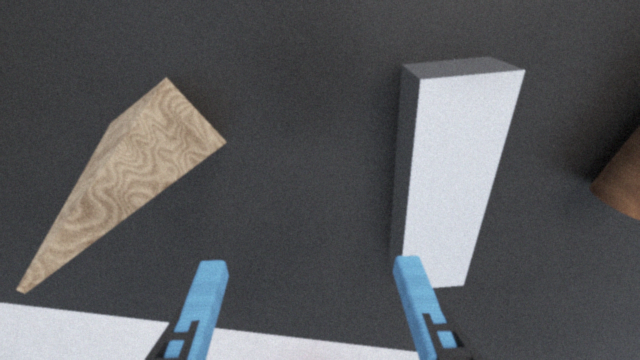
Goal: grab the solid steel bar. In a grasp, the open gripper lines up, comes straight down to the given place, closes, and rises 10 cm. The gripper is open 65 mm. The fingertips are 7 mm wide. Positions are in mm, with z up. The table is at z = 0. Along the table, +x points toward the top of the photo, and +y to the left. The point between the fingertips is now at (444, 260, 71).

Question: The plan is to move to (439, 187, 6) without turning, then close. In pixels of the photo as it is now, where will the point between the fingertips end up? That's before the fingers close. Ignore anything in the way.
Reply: (433, 180)

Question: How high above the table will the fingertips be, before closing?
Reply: 6 mm

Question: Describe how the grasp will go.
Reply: It's held firmly, and lifts cleanly.

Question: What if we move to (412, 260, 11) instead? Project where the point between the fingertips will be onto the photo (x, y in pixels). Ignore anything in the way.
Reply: (310, 224)

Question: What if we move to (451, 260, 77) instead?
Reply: (311, 263)

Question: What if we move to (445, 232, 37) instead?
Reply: (366, 206)

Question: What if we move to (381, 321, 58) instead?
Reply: (199, 328)
